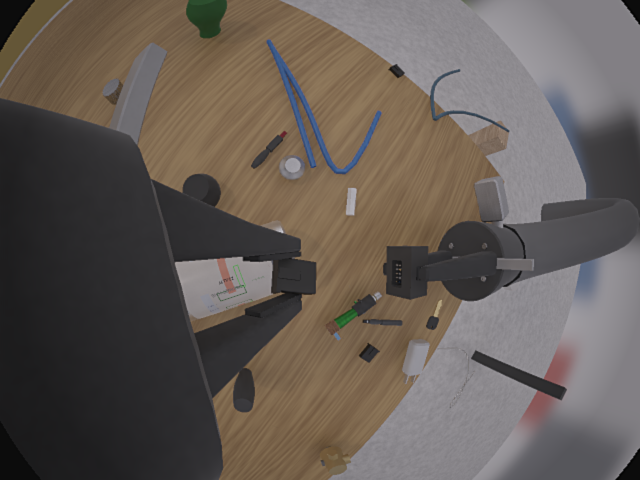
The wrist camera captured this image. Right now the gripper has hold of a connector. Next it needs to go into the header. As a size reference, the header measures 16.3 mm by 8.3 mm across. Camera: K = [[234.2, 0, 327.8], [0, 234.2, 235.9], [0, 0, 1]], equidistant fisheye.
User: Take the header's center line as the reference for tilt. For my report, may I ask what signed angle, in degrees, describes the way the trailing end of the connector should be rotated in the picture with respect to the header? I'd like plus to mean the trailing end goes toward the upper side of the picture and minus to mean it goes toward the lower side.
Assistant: -10.1°
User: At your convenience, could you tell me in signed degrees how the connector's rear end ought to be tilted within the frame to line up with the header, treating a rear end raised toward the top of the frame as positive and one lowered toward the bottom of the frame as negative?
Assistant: -10.1°
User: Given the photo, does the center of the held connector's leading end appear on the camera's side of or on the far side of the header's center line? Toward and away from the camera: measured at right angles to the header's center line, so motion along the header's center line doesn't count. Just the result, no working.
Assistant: Far side
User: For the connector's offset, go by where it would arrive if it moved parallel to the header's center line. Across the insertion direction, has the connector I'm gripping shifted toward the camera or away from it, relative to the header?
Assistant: It has shifted away from the camera.
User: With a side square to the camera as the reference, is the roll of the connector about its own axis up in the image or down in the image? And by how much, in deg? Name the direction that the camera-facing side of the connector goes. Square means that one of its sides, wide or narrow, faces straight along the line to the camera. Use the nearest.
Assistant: Up, 11.0°
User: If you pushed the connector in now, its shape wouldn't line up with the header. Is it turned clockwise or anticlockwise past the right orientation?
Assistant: It's turned anticlockwise past it.
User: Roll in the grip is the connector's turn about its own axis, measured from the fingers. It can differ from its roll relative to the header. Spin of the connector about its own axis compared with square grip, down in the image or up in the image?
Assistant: Up
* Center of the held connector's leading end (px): (312, 278)
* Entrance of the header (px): (396, 273)
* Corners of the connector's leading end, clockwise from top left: (309, 264), (316, 261), (316, 294), (309, 295)
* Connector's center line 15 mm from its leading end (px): (283, 275)
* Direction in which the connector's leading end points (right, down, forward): [0.86, 0.19, 0.48]
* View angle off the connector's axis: 63.1°
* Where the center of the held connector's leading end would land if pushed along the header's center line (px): (391, 270)
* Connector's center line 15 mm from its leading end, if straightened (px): (283, 281)
